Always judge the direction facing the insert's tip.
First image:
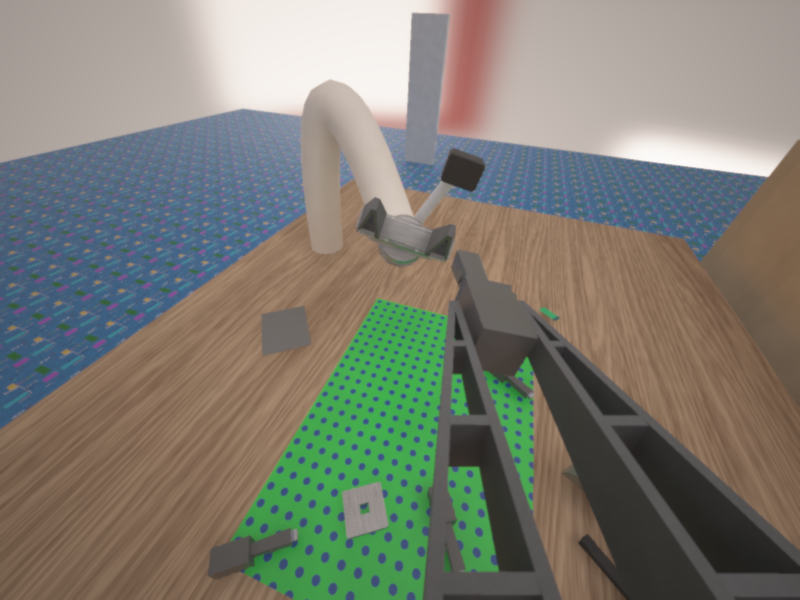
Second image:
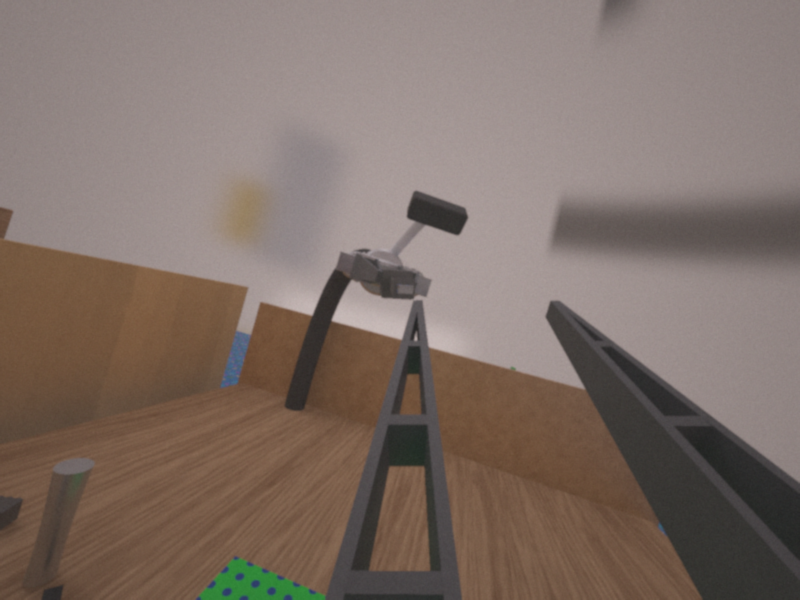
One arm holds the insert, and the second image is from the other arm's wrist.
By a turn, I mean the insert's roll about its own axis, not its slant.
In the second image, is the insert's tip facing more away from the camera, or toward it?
toward

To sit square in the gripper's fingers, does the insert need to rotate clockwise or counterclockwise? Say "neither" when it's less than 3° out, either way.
clockwise

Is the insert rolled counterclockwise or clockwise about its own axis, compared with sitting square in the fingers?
counterclockwise
